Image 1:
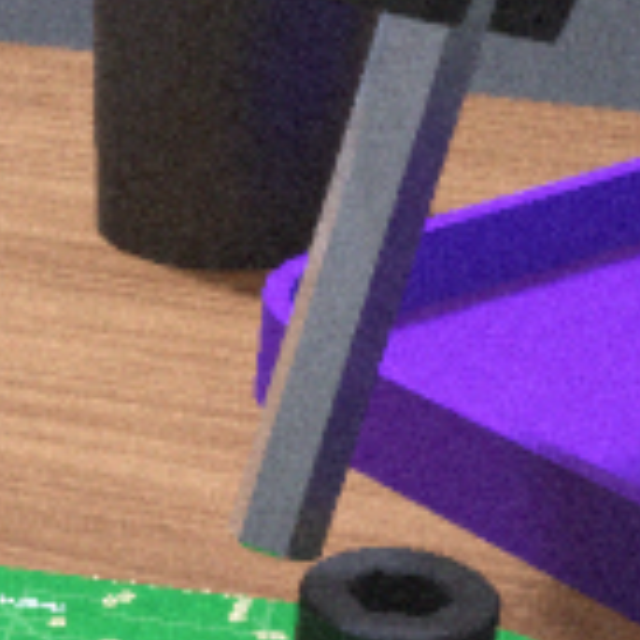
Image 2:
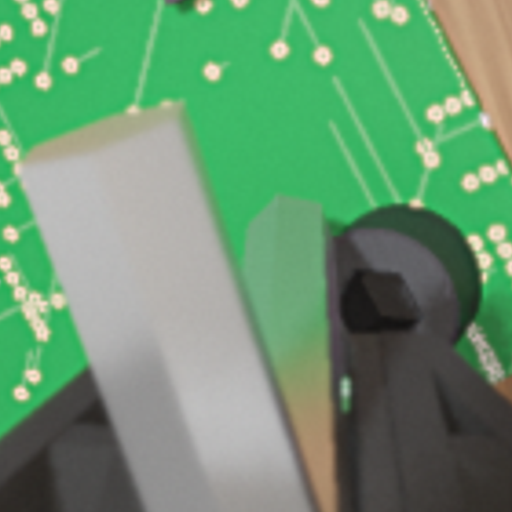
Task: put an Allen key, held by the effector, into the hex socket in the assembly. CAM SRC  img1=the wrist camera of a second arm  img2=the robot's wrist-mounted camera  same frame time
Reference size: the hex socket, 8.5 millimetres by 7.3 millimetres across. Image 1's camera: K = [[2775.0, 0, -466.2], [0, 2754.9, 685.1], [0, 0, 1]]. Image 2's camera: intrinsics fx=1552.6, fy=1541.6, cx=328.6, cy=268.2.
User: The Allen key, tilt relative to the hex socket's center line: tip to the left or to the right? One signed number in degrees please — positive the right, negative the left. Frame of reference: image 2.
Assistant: -19
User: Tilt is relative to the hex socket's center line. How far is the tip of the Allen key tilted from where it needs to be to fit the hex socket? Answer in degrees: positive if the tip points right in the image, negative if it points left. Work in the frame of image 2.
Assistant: -19°
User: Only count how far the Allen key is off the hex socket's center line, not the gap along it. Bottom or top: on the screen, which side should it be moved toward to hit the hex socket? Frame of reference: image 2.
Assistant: bottom
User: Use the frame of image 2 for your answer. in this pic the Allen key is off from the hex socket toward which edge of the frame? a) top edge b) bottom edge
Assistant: a
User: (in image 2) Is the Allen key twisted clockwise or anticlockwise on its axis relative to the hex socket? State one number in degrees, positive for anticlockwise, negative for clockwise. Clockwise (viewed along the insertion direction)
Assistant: -12
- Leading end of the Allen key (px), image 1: (271, 547)
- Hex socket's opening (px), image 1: (400, 590)
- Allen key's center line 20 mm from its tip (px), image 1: (343, 313)
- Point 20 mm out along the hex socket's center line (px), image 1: (429, 370)
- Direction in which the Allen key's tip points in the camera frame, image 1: [-0.20, 0.92, 0.32]
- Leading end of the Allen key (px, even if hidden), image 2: (291, 233)
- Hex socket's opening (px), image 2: (375, 311)
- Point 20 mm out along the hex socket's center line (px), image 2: (307, 381)
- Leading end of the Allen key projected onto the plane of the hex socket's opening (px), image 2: (304, 223)
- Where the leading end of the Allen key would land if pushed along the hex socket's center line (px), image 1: (267, 587)
